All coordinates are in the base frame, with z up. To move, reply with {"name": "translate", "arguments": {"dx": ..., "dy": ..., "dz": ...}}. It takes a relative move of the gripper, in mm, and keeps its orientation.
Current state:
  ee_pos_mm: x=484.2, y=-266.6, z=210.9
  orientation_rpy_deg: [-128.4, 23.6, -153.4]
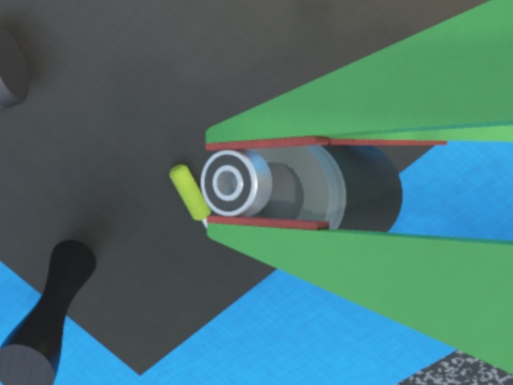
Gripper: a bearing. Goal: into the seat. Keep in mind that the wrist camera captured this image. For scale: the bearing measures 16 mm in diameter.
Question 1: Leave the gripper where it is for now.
{"name": "translate", "arguments": {"dx": 0.0, "dy": 0.0, "dz": 0.0}}
